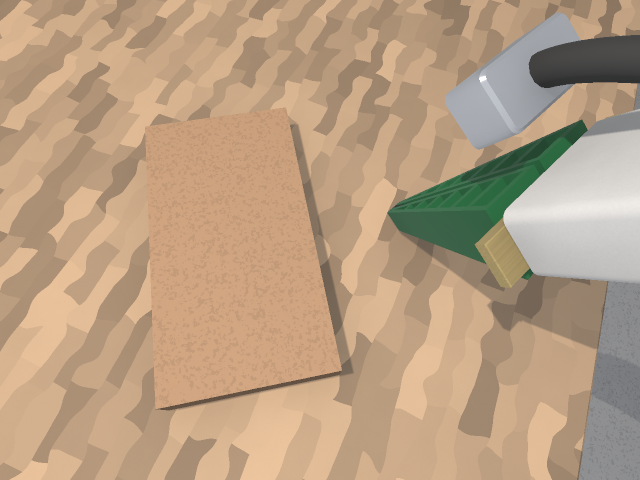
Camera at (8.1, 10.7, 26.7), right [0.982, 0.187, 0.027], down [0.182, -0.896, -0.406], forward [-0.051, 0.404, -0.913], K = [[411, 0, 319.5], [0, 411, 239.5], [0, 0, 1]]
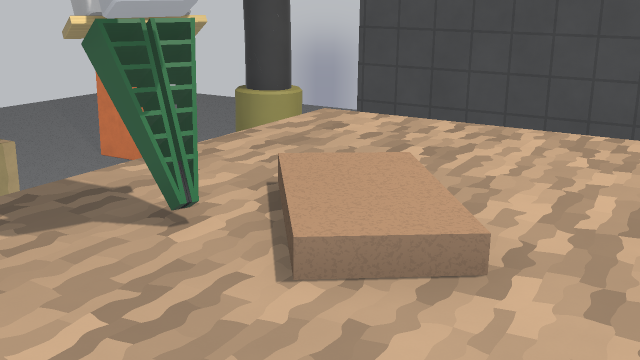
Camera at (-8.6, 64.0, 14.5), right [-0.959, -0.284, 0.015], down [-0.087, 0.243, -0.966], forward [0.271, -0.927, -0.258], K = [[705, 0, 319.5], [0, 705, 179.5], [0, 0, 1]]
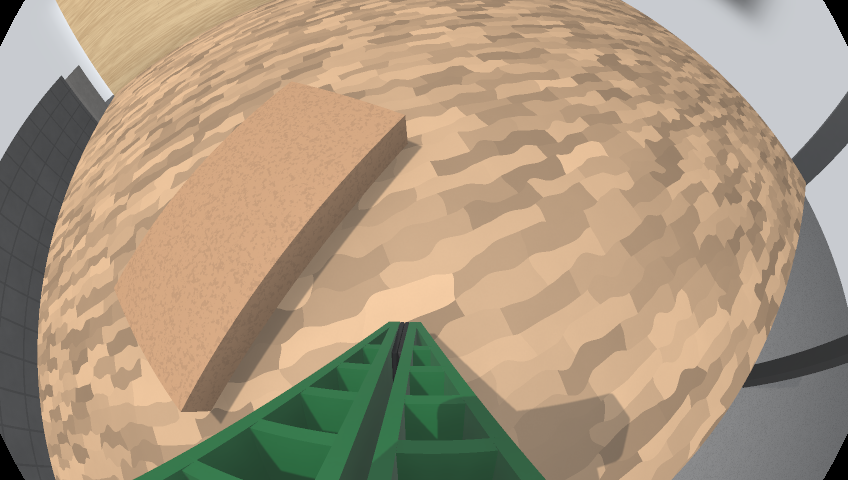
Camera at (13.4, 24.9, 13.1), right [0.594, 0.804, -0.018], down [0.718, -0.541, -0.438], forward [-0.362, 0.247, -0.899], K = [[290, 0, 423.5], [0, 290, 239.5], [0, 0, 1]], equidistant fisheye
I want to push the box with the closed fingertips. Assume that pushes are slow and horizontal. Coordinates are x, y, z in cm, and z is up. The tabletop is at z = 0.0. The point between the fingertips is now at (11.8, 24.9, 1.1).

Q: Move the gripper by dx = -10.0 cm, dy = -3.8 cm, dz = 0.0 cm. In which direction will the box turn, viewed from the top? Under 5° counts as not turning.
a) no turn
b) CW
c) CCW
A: a

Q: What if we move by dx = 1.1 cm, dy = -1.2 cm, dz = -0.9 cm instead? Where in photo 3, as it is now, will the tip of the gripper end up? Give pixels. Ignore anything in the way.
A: (400, 377)
